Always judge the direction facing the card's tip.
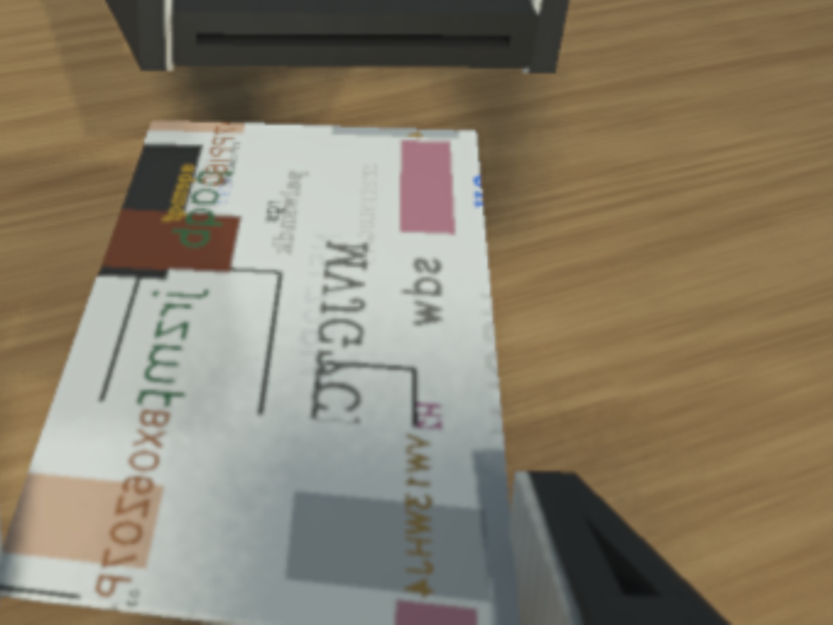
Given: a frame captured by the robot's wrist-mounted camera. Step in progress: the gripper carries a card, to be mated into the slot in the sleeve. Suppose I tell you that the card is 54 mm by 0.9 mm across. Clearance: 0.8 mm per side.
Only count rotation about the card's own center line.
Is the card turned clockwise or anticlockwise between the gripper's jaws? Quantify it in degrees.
clockwise, 4°
